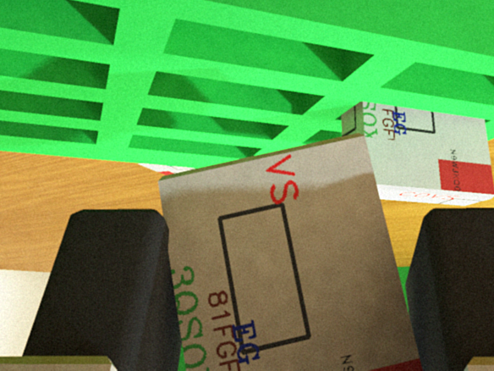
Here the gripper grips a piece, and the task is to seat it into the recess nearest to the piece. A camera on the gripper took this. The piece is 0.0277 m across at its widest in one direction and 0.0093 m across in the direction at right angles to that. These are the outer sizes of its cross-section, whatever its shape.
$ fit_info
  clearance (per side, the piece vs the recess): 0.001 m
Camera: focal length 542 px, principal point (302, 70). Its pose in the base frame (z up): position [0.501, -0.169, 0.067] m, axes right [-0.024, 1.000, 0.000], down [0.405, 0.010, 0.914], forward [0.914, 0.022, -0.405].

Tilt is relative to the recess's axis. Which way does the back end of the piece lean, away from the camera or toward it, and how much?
Away from the camera, 9 degrees.

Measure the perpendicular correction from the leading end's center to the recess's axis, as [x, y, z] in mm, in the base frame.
[-1.0, 0.4, 0.0]

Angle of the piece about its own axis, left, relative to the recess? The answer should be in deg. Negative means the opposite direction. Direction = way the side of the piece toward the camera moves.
23

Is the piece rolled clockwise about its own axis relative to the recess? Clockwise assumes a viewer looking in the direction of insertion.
no

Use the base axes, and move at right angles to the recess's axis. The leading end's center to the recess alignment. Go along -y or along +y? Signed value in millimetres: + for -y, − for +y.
-0.4

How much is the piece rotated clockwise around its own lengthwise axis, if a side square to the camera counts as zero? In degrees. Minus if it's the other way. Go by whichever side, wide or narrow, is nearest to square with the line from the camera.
-3

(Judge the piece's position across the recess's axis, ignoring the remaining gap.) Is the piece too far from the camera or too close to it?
Too far from the camera, by 1.0 mm.

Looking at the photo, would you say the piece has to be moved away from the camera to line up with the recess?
No

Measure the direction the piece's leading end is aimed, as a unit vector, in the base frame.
[-0.16, -0.22, -0.96]

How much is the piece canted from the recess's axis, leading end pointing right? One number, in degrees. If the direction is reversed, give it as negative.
-13
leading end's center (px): (263, 156)
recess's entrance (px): (269, 53)
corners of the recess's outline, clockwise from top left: (175, 18), (375, 54), (342, 81), (162, 53)
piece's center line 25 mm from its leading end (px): (302, 348)
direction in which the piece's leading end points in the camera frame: [-0.21, -0.95, 0.24]
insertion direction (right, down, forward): [0.00, -0.91, 0.40]
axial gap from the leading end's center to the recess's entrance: 15.5 mm
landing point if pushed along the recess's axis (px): (266, 56)
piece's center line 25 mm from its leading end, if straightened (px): (258, 359)
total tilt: 16°
